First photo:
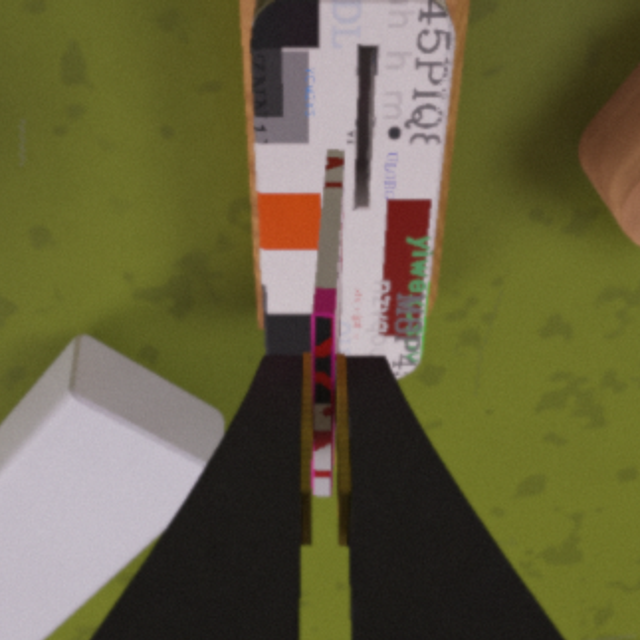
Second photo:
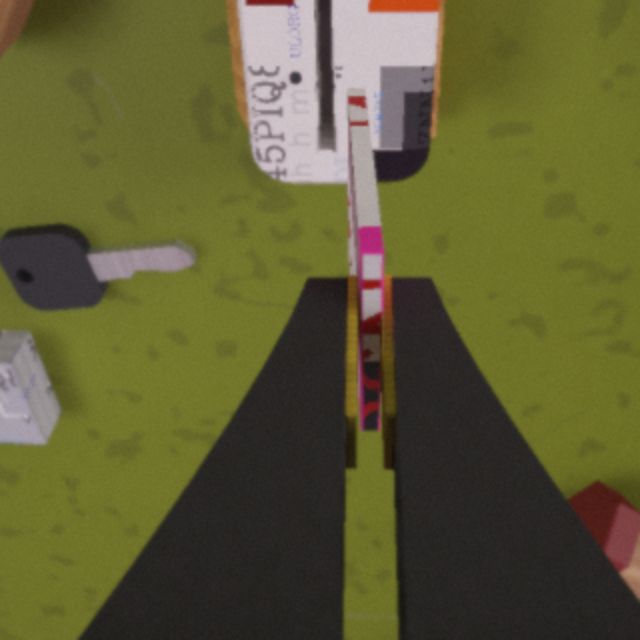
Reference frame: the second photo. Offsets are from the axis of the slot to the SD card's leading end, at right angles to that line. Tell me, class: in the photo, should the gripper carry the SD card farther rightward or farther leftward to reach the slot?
It should carry it farther leftward.
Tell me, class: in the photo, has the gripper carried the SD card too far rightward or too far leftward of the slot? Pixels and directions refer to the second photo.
It has carried it too far rightward.
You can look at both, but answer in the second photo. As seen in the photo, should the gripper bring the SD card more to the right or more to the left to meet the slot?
It should bring it more to the left.
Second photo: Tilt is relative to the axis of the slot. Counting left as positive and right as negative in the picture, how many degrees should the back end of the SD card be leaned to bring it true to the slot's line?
3°
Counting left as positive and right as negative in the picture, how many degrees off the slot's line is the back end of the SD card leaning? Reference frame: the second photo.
-3°
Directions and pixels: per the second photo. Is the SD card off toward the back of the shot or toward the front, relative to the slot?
Toward the front
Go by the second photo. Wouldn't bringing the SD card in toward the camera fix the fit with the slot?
No
